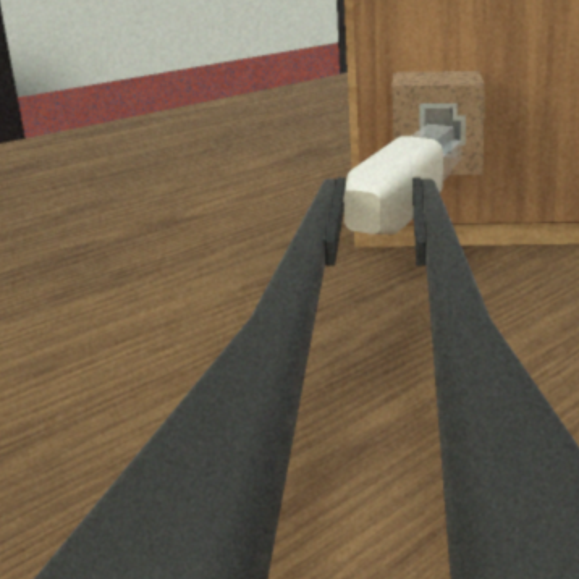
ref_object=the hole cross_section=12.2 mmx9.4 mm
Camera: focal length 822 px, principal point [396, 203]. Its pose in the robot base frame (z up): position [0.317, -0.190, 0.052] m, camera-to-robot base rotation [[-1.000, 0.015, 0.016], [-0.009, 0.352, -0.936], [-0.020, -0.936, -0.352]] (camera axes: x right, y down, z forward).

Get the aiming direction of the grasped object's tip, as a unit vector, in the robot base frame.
[-0.37, -0.93, 0.00]
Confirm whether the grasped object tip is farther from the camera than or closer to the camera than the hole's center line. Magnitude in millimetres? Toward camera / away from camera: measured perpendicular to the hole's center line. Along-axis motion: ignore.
Farther, 0.9 mm
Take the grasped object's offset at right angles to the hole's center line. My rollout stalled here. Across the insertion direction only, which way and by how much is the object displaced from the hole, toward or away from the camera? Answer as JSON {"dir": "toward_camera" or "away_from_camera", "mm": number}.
{"dir": "away_from_camera", "mm": 0.9}
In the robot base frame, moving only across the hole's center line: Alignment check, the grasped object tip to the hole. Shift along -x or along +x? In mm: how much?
0.0 mm
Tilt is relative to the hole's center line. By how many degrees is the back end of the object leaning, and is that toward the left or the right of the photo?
22°, toward the left.
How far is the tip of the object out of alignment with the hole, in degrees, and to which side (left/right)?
22 degrees, right
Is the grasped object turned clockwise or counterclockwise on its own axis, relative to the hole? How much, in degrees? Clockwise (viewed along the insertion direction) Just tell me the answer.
Clockwise, 1 deg
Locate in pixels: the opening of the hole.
[438, 131]
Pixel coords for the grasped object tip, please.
[440, 147]
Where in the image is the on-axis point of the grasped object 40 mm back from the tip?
[375, 201]
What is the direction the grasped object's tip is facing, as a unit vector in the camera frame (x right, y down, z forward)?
[0.38, -0.33, 0.86]
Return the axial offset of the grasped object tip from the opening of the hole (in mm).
12.1 mm
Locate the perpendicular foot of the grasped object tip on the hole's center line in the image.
[440, 144]
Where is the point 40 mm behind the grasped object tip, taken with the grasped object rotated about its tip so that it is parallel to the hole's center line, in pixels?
[448, 205]
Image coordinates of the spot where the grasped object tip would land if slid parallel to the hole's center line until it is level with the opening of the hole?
[438, 134]
